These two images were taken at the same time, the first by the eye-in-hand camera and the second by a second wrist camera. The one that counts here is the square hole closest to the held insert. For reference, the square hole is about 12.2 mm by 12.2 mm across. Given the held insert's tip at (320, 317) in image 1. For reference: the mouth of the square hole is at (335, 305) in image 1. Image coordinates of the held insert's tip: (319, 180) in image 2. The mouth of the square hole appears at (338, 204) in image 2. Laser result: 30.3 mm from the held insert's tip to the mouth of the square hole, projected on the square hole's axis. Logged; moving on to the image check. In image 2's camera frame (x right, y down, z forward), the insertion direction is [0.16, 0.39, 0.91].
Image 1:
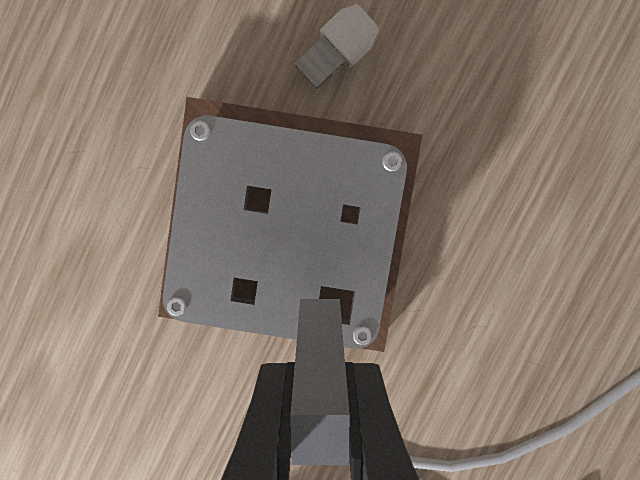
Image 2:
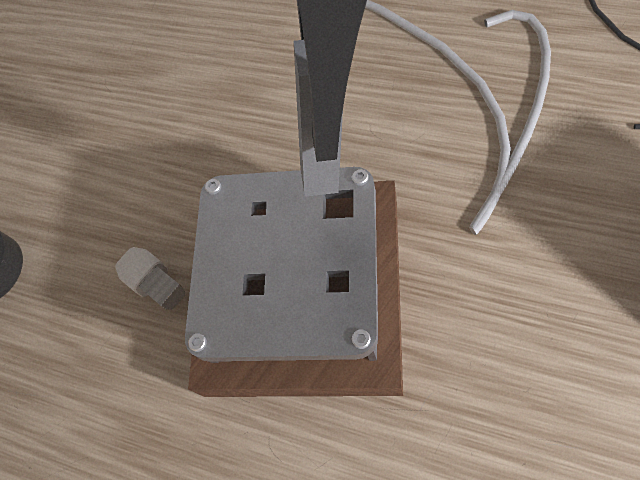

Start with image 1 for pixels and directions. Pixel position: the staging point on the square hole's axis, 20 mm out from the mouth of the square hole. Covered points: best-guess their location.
(336, 319)

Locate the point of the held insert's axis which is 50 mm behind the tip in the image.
(320, 408)

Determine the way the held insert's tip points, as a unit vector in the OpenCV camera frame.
[0.00, -0.28, 0.96]

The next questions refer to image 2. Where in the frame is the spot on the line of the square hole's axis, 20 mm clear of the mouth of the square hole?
(330, 179)

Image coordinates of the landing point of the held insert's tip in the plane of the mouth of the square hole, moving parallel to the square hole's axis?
(331, 217)

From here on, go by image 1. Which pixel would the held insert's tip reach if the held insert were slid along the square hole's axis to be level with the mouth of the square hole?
(320, 296)

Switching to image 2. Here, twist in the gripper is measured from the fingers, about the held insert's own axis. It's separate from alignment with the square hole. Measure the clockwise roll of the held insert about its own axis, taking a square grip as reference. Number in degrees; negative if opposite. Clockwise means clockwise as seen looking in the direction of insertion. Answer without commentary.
0

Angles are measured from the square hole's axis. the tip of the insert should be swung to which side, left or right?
right

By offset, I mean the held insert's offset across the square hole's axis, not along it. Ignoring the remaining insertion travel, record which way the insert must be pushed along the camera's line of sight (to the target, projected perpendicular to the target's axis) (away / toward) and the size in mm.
Away, 4.7 mm

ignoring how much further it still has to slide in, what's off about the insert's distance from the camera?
it's too close

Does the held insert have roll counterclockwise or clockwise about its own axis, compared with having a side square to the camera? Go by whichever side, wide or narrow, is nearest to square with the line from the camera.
counterclockwise

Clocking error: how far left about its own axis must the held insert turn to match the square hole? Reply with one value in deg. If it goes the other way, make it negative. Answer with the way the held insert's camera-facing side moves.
9

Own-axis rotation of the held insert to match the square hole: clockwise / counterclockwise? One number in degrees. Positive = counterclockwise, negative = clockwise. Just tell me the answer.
-9
